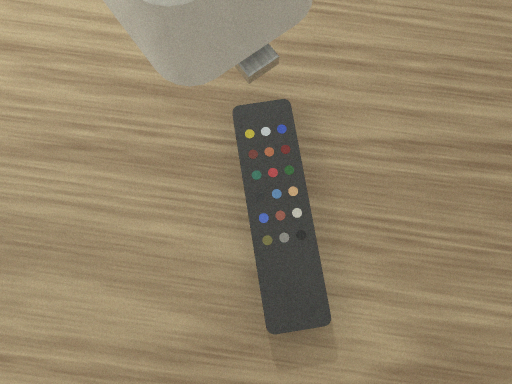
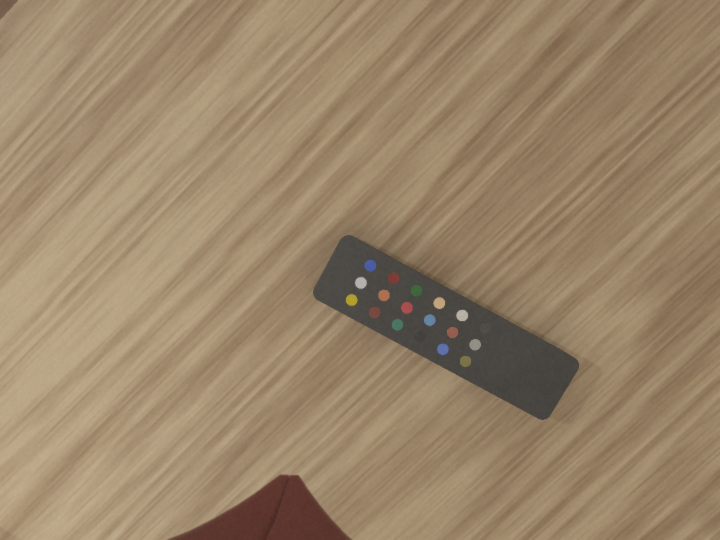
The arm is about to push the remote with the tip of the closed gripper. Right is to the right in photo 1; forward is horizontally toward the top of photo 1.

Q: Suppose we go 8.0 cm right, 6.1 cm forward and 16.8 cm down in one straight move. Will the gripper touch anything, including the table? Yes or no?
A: No
